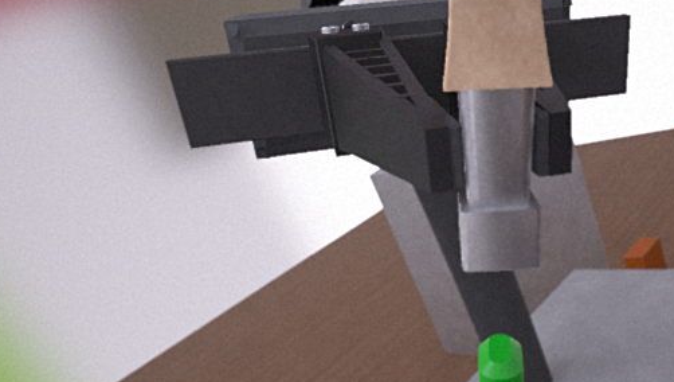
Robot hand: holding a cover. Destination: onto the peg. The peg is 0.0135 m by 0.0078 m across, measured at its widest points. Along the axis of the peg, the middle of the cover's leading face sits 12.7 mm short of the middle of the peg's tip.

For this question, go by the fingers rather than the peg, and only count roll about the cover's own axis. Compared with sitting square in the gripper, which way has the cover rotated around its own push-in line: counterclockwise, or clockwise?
It has rotated clockwise, by 11 degrees.

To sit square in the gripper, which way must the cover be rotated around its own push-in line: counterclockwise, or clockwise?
It must be rotated counterclockwise, by 11 degrees.

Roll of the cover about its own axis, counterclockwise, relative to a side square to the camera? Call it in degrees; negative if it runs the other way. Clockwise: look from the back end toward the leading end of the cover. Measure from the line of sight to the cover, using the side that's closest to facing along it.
5

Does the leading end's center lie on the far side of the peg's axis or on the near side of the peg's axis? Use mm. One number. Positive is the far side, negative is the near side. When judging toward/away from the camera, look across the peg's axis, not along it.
13

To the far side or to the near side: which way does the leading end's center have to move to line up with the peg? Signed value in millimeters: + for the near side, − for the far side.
13

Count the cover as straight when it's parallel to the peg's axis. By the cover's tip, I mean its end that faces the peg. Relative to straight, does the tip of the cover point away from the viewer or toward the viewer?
toward

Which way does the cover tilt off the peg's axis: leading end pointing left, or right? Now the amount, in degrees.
1° left

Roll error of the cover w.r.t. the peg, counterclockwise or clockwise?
Counterclockwise

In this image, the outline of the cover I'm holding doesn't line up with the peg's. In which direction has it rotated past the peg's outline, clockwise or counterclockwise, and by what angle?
Counterclockwise, 4°.
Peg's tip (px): (499, 348)
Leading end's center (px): (497, 253)
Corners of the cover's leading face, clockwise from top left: (459, 239), (526, 235), (541, 269), (463, 273)
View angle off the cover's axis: 71°
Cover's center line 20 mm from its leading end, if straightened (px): (492, 144)
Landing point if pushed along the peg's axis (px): (500, 313)
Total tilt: 5°
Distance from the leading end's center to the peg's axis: 13 mm
